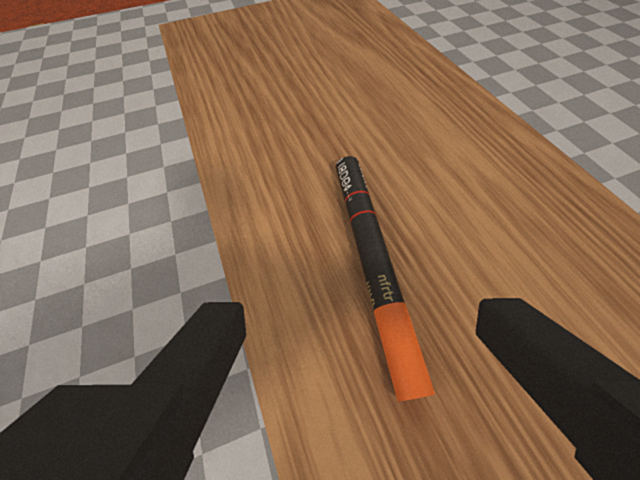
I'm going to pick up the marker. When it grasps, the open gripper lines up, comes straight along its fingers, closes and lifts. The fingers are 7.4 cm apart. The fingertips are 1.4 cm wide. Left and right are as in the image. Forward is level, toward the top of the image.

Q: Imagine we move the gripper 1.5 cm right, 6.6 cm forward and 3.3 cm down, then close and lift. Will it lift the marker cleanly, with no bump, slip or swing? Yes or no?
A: No

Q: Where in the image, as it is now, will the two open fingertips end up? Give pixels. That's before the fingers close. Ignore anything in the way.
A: (304, 213) and (442, 210)

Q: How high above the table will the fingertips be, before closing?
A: 2.4 cm
